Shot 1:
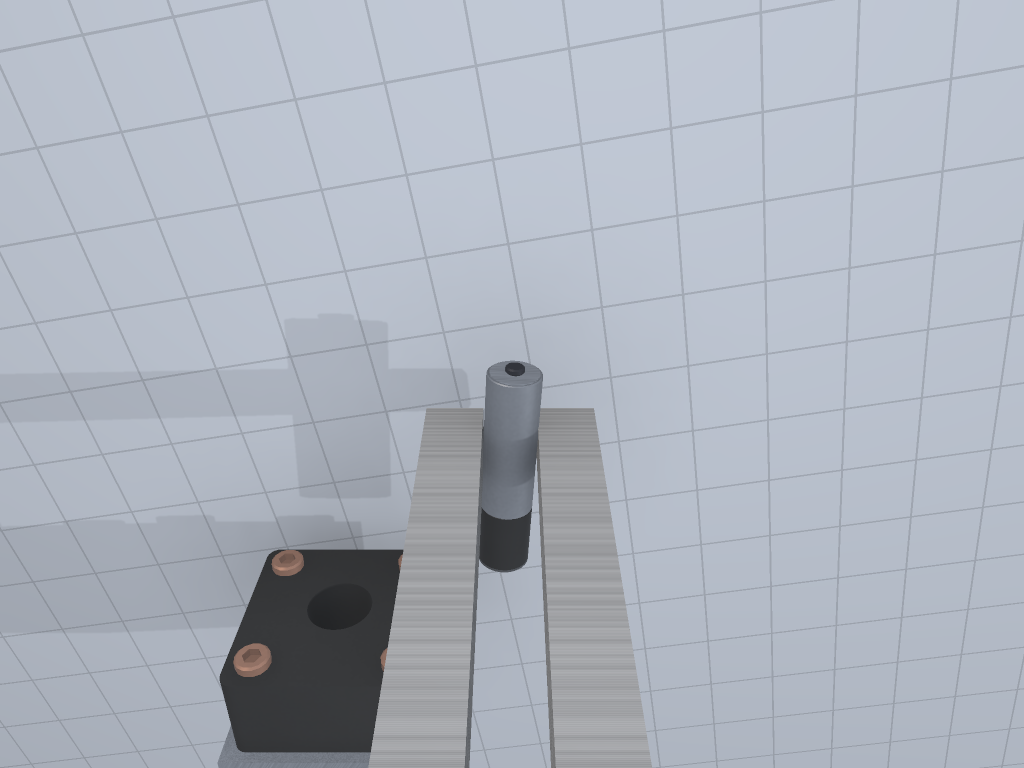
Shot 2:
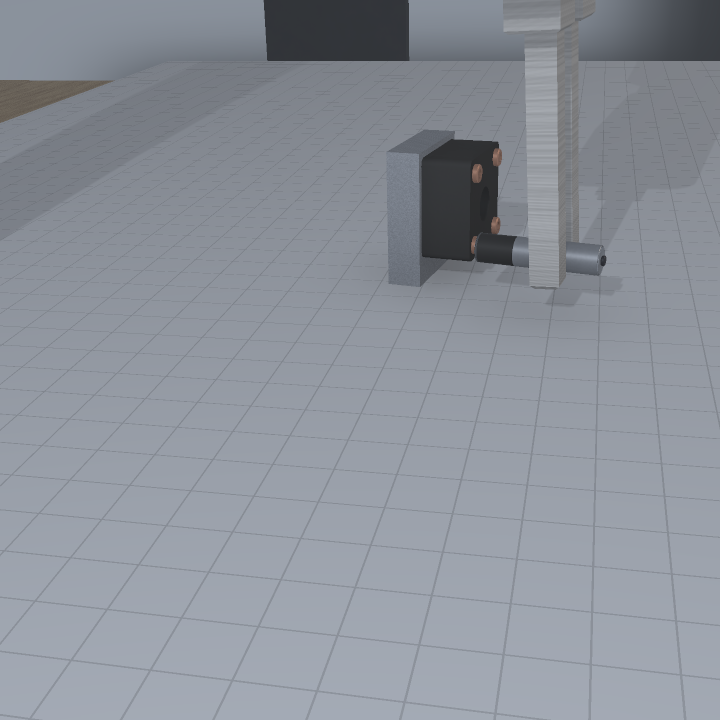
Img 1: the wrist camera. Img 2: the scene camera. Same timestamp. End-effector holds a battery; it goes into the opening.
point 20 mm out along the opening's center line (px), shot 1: (329, 530)
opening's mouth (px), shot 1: (339, 605)
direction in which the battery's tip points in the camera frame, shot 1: [-0.05, 0.87, 0.48]
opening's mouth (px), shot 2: (484, 204)
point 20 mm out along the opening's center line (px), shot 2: (535, 207)
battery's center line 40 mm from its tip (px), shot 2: (589, 259)
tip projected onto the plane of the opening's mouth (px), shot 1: (503, 583)
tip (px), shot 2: (478, 247)
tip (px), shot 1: (503, 556)

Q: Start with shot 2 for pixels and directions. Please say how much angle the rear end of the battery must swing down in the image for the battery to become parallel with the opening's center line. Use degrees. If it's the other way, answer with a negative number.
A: -1
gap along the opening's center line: 7.6 mm

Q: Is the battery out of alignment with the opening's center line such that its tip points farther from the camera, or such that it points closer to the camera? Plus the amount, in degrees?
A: farther, 3°

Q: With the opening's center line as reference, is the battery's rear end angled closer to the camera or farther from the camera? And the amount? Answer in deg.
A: closer, 3°

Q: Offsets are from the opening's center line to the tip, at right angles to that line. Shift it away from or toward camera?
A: Away

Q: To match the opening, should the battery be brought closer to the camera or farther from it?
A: Farther
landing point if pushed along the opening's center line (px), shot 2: (458, 245)
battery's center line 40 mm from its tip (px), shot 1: (513, 391)

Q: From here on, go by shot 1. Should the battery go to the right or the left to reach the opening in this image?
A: The left

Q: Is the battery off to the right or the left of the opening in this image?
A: The right

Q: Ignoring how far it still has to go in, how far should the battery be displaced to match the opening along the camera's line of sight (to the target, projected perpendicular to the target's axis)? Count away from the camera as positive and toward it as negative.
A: -1.5 mm
